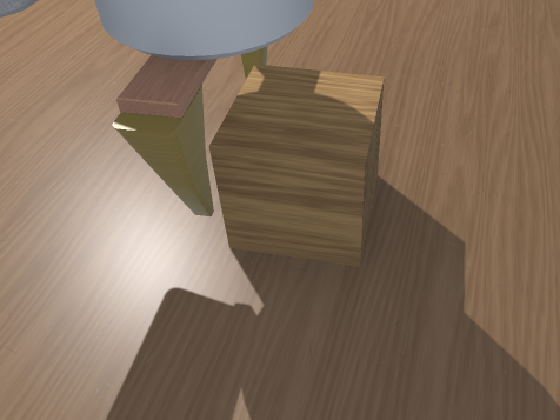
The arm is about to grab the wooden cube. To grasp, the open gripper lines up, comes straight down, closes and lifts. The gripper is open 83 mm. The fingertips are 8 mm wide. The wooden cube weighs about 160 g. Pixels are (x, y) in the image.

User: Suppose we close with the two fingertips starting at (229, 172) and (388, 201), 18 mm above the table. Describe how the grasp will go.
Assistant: It's held firmly, and lifts cleanly.
